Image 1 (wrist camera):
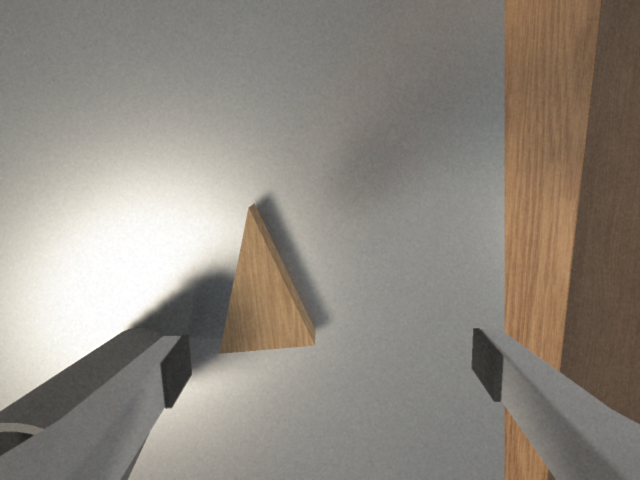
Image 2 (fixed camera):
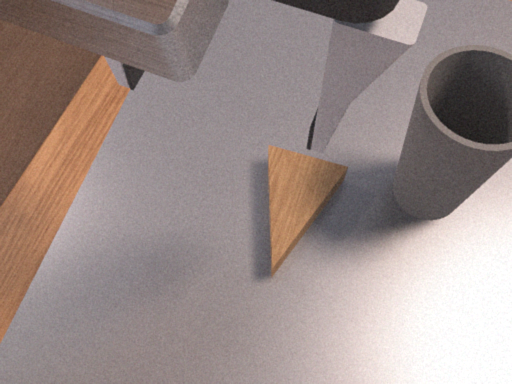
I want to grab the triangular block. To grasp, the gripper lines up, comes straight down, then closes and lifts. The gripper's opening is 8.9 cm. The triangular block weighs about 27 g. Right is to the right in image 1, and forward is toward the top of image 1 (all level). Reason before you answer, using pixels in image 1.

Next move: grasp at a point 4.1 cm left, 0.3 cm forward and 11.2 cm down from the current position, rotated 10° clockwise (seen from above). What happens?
Open fingertips: [176, 246] and [332, 268]
Their height above the table: 1.1 cm
Way in: clear.
The fingers overlap it by 1.0 cm from their tips.
Width at the pads: 2.5 cm
Once gripped, the pads press on it about 20° from head-on.
Weight: about 27 g
Center of mass: [263, 298], 2.4 cm horizontally from the middle of where it's gripped
The pads can hold that.
Answer: It's held firmly, and lifts cleanly.
